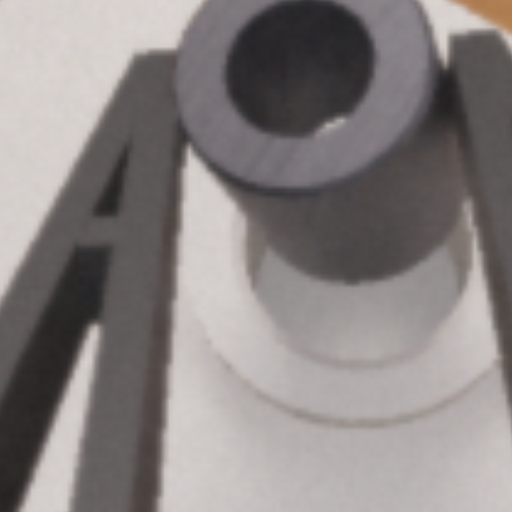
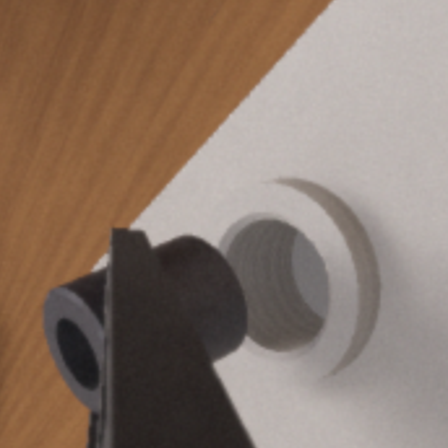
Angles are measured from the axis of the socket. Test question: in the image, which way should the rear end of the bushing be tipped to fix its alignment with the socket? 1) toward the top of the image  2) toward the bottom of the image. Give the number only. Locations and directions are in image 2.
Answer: 1

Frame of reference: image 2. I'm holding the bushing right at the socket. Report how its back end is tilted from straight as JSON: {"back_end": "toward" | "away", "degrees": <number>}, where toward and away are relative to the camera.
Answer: {"back_end": "away", "degrees": 8}

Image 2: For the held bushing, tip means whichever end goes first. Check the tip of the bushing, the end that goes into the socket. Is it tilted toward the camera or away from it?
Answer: Toward the camera

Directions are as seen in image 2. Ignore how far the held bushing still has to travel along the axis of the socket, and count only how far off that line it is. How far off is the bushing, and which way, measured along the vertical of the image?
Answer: 1.9 mm toward the top

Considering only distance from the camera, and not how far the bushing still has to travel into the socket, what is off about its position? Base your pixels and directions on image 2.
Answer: It is too far from the camera

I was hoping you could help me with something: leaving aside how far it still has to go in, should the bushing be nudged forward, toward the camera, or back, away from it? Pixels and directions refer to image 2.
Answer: forward

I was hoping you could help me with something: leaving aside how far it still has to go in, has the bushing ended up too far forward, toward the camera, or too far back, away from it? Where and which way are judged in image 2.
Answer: back
